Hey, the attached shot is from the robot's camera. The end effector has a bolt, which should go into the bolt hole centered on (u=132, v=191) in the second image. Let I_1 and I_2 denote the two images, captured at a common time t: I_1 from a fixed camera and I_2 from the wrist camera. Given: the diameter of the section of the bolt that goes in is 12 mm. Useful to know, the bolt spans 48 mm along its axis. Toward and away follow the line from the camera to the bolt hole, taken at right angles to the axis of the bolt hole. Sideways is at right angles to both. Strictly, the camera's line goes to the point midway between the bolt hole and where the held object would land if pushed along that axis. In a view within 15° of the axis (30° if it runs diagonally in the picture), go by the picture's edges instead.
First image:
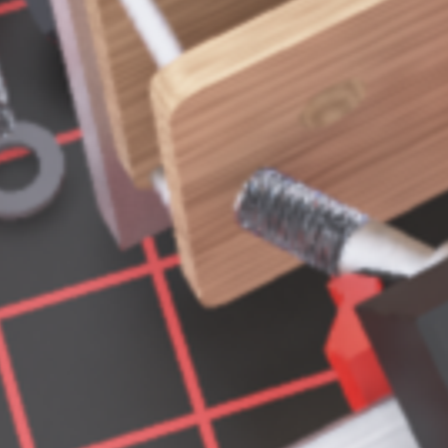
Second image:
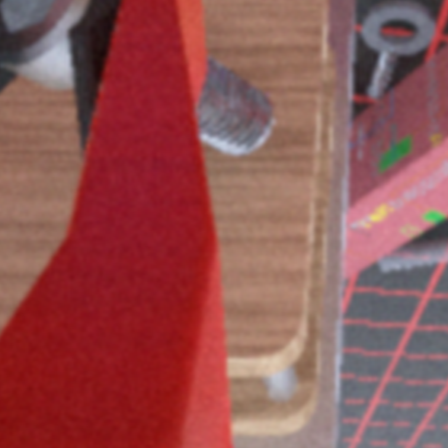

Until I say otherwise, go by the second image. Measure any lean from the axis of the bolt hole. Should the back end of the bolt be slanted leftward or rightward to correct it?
It should be slanted rightward.
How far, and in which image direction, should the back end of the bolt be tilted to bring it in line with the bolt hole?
29° to the right
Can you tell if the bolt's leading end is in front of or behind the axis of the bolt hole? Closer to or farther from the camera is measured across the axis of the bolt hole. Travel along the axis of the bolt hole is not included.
Behind
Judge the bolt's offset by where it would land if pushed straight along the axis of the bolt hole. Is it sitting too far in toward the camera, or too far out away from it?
Too far out away from it
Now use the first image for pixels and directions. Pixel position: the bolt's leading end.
[254, 196]
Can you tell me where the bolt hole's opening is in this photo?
[332, 103]
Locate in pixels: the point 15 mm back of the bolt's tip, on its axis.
[324, 232]
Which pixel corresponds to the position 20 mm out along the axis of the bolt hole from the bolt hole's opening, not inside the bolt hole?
[389, 196]
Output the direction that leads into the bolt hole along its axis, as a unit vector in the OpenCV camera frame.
[-0.50, -0.74, 0.45]
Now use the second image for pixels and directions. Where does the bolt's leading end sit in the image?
[246, 122]
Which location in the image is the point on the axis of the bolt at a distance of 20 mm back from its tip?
[170, 77]
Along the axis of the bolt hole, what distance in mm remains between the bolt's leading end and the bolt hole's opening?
3.9 mm
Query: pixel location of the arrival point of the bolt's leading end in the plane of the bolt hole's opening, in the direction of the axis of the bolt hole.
[249, 136]
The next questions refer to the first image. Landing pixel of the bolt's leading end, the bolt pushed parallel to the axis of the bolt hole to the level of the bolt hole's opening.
[243, 178]
